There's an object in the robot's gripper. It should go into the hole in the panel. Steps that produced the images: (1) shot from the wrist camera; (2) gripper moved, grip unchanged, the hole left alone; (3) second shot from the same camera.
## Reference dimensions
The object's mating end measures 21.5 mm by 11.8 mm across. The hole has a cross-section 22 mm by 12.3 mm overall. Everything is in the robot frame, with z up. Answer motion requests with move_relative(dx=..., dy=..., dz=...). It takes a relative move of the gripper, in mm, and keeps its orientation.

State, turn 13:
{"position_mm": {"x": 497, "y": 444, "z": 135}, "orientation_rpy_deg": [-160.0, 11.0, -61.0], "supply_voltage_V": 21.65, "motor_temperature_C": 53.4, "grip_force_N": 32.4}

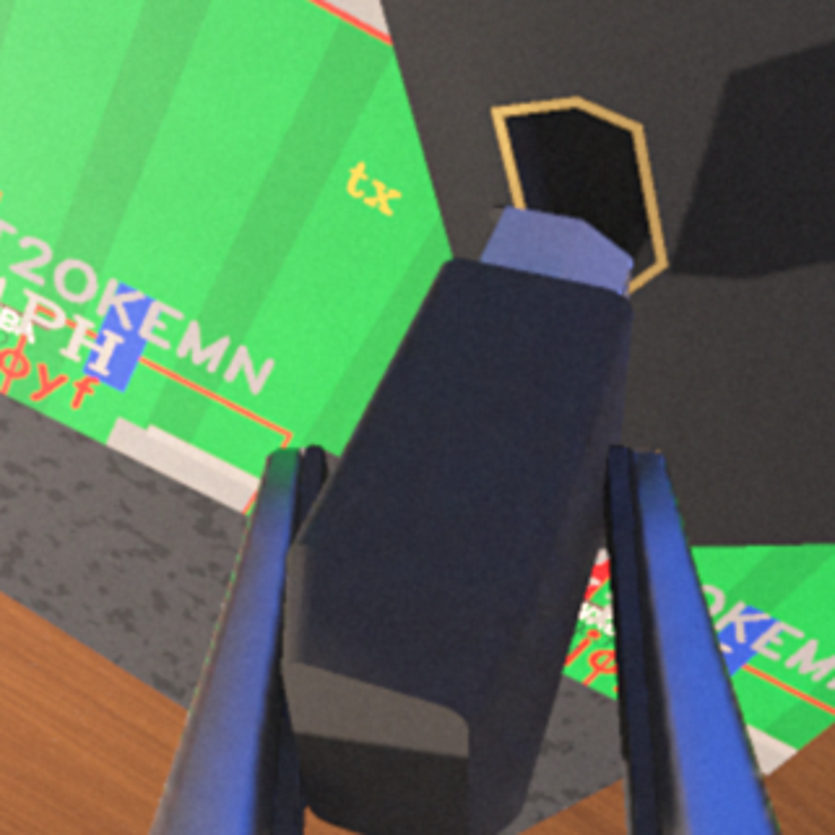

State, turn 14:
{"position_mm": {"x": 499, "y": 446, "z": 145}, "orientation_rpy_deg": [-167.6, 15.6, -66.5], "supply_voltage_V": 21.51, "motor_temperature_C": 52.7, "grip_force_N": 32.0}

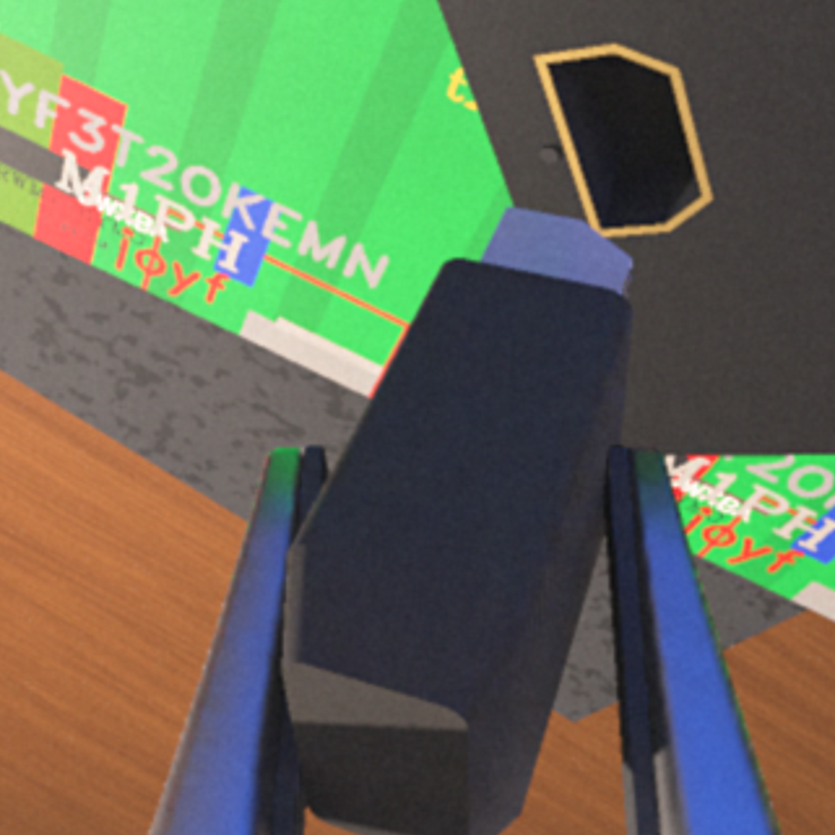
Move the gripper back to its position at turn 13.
move_relative(dx=-2, dy=-2, dz=-10)
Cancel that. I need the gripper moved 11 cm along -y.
move_relative(dx=0, dy=-110, dz=0)
